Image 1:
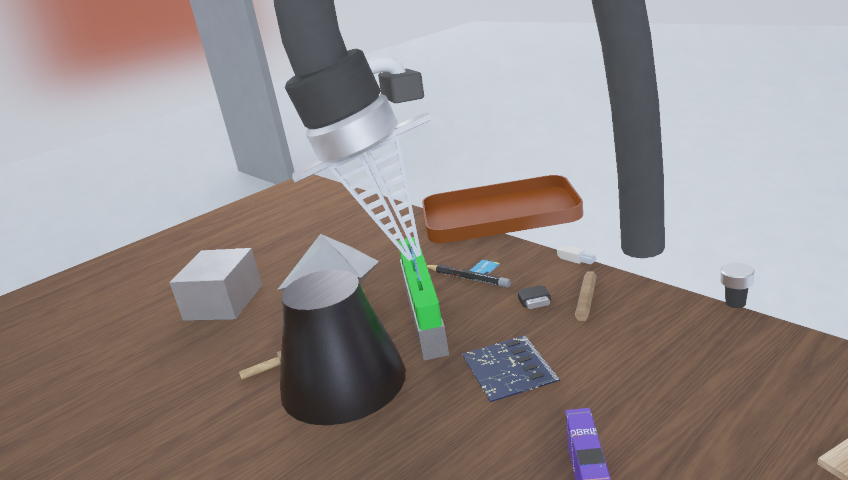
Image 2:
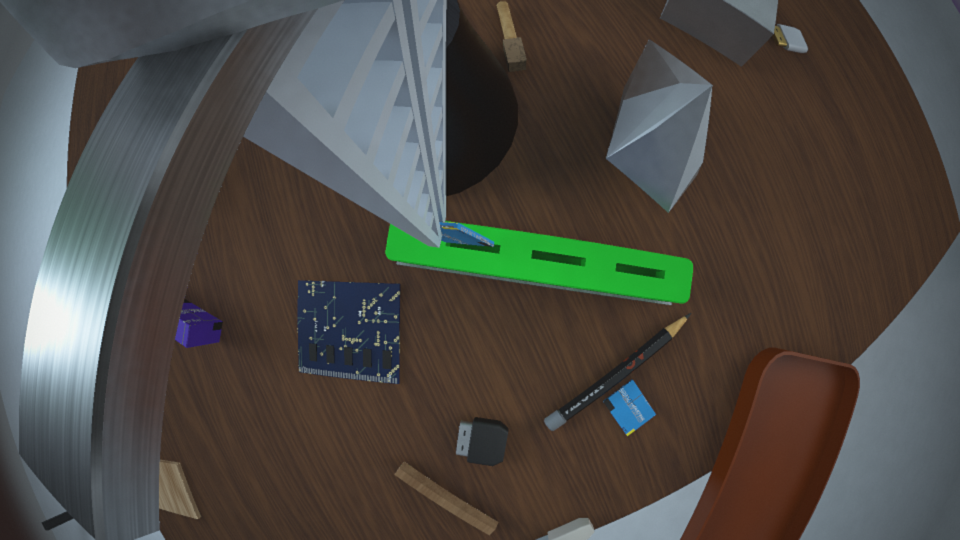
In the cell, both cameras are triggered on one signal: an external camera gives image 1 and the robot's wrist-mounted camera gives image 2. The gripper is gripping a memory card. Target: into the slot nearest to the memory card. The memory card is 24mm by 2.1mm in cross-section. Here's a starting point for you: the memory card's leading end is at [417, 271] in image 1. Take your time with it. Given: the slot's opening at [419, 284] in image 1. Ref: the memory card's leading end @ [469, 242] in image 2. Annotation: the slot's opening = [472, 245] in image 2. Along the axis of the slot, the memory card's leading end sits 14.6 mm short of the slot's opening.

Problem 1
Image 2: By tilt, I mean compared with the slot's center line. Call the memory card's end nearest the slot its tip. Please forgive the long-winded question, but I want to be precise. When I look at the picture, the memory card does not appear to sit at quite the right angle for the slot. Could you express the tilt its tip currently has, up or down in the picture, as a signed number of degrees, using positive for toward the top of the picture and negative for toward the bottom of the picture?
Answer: -6.4°
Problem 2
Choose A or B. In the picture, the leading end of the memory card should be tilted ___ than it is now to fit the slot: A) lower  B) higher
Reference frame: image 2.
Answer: B
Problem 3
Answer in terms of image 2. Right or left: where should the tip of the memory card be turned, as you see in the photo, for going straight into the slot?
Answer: left
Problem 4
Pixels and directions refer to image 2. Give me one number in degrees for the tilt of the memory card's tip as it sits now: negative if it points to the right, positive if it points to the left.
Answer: -20.5°
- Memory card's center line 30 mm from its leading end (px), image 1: [412, 251]
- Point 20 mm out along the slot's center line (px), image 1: [416, 266]
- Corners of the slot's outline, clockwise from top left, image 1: [415, 278], [419, 277], [423, 290], [419, 290]
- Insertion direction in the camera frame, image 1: [0.15, 0.89, 0.43]
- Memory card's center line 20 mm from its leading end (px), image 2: [446, 231]
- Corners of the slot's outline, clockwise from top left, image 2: [446, 237], [500, 245], [499, 253], [445, 246]
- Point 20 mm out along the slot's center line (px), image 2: [467, 240]
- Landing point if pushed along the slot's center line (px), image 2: [472, 245]
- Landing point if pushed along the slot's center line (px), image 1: [419, 284]
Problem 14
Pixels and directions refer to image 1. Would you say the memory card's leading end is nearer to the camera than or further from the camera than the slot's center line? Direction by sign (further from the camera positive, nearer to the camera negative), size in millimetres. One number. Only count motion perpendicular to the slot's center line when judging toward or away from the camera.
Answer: 0.0
